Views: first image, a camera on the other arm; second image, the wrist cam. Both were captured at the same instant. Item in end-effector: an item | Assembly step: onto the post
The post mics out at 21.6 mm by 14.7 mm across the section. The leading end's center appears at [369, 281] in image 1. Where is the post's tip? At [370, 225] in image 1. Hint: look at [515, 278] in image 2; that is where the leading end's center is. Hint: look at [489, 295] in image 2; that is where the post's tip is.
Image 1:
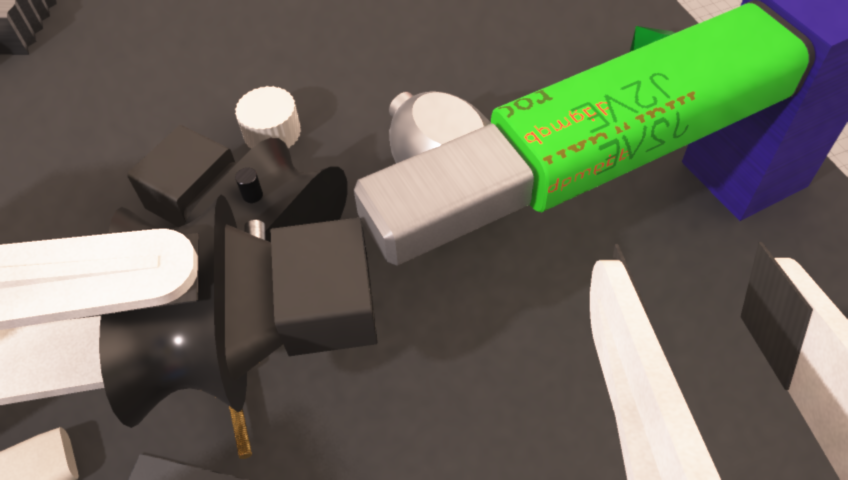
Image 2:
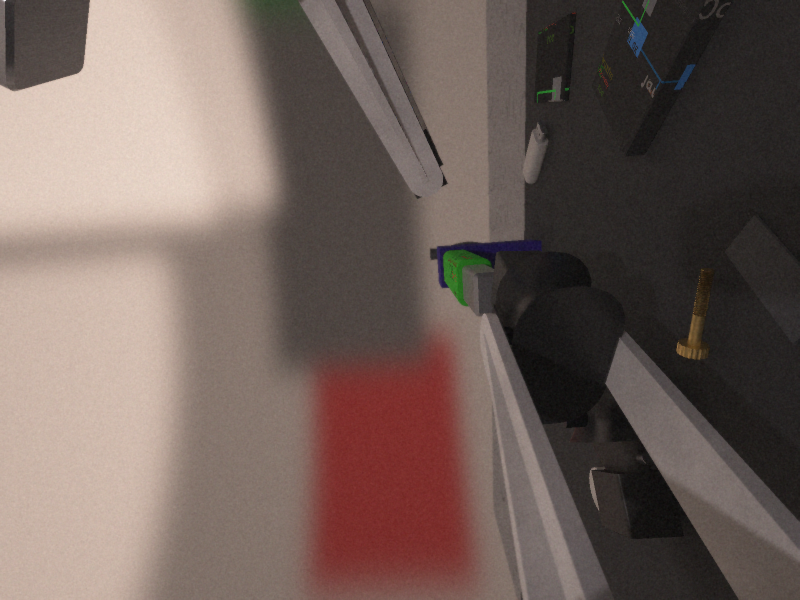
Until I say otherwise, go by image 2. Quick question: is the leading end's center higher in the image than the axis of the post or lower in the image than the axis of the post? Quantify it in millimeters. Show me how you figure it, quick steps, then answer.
Leading end at [515, 278], post at [489, 295]
Gap along the axis ≈ 5.2 mm
Pushed straight on, it lands at [512, 276]
Its miss has a component of 18.3 px toward the top of the picture
Scale that way ≈ 2.06 px/mm
Offset = 18.3 / 2.06 = 8.9 mm
Answer: Higher, 8.9 mm

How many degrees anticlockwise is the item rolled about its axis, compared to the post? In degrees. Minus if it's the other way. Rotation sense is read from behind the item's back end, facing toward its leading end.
-4

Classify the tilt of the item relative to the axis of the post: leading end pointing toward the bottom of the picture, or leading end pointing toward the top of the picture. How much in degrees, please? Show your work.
Leading end at [515, 278]
50 mm back along its center line: [550, 342]
If it were straight, that would be at [553, 296]
The difference has a component of 47.5 px toward the bottom of the picture
At about 2.78 px/mm, that's 47.5 / 2.78 = 17.1 mm
Its back end leans asin(17.1 / 50) = 20° that way, so its leading end points toward the top of the picture
Answer: Up, 20 degrees

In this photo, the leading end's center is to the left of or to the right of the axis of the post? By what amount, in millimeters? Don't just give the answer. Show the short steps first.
Leading end at [515, 278], post at [489, 295]
Gap along the axis ≈ 5.2 mm
Pushed straight on, it lands at [512, 276]
Its miss has a component of 22.1 px to the right
Scale that way ≈ 2.09 px/mm
Offset = 22.1 / 2.09 = 10.6 mm
Answer: Right, 10.6 mm

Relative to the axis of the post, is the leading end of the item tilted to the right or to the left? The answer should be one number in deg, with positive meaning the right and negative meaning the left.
-1

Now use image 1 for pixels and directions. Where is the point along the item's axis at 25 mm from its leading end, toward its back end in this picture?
[273, 293]

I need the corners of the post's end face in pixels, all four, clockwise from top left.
[353, 189], [384, 238], [387, 262], [357, 214]

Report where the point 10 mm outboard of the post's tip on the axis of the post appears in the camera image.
[334, 241]

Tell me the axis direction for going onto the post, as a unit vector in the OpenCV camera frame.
[0.88, -0.40, 0.25]

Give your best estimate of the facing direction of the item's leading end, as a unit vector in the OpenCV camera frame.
[0.99, -0.13, 0.06]

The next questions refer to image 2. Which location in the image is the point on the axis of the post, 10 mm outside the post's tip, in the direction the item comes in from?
[493, 298]

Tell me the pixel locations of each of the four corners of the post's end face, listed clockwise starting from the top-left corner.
[477, 277], [500, 276], [501, 312], [479, 313]

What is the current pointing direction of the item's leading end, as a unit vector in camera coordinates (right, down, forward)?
[0.00, -0.50, 0.86]

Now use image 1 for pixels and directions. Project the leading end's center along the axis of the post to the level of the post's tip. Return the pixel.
[387, 272]
